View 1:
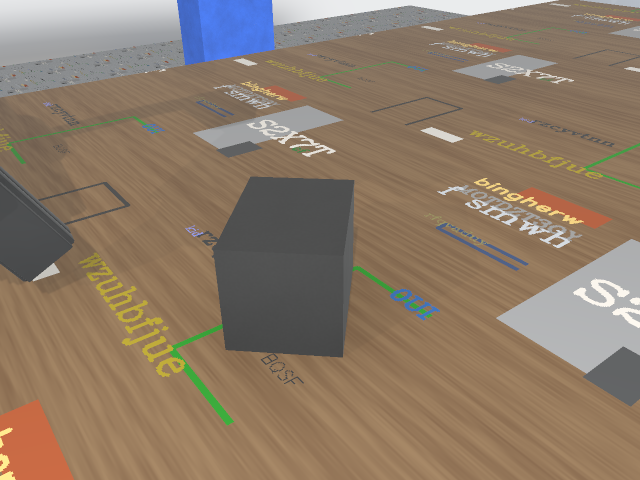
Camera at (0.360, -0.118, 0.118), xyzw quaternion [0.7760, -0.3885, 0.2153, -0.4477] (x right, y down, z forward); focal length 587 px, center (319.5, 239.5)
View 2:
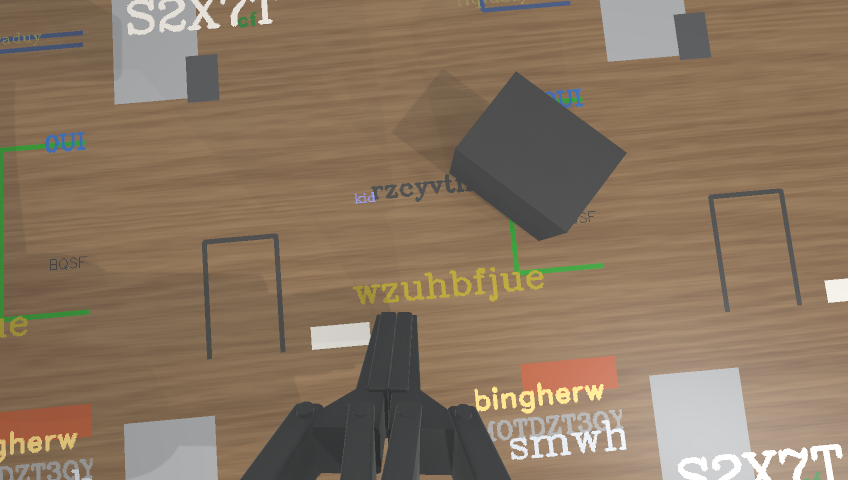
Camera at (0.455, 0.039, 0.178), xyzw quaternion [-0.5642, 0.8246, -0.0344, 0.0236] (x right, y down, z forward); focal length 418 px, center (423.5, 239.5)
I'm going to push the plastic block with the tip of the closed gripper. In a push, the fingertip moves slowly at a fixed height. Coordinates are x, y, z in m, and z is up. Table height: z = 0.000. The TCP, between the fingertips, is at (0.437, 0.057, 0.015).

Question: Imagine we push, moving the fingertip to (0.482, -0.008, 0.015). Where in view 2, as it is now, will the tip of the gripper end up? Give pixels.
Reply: (509, 167)

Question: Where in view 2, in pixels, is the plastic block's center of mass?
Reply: (528, 164)

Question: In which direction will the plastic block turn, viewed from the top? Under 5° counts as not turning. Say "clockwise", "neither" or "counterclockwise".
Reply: clockwise

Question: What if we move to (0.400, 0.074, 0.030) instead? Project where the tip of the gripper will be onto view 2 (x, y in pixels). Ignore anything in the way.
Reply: (386, 461)
